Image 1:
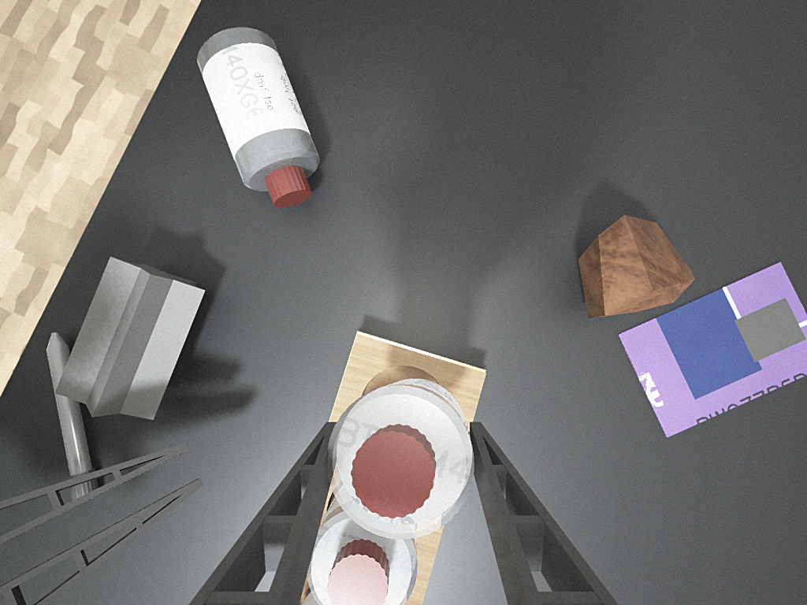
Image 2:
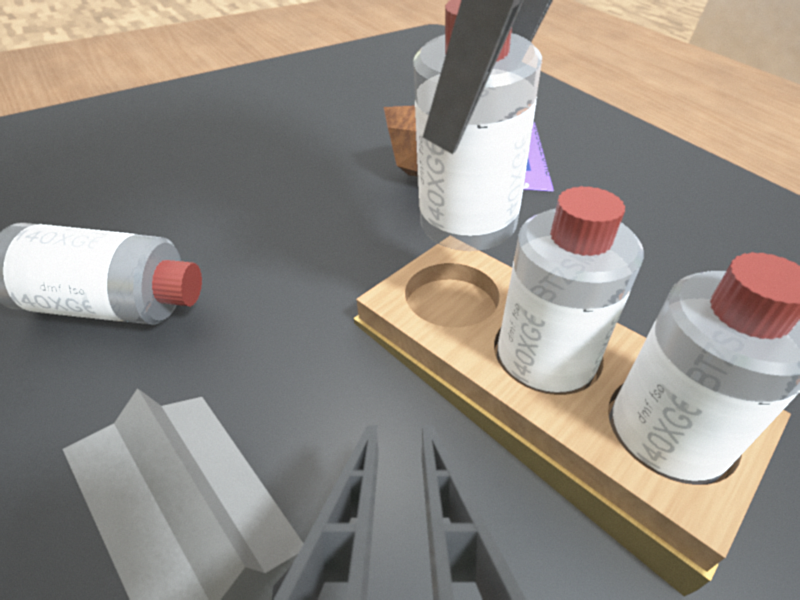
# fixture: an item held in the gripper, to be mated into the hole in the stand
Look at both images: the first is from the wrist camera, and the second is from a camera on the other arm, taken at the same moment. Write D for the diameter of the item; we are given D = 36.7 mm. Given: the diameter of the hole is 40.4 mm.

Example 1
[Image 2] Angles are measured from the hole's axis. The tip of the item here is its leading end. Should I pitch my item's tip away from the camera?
No.

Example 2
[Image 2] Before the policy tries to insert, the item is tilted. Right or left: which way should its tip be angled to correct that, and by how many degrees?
Left, 2 degrees

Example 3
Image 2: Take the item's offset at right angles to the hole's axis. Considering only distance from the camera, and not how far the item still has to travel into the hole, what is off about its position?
It is too far from the camera

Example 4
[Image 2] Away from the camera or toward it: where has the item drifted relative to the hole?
Away from it

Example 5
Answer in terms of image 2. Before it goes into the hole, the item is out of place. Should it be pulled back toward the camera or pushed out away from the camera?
Pulled back

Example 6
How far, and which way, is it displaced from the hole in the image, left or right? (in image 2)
4 mm right
